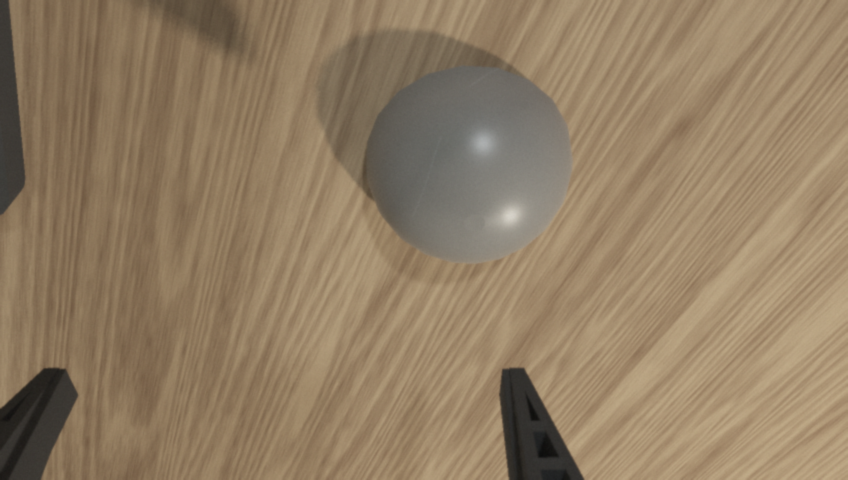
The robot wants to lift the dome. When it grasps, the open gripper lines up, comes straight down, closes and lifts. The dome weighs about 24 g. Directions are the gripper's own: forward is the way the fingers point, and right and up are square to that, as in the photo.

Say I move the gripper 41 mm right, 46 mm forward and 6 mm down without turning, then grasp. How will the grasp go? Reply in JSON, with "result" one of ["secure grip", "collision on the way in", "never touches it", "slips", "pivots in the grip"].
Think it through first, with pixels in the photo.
Open fingertips: (299, 261) and (636, 261)
Their height above the table: 13 mm
Way in: clear.
The fingers overlap it by 6 mm from their tips.
They meet a corner or a slope.
That's too steep for friction to hold.
Answer: {"result": "slips"}
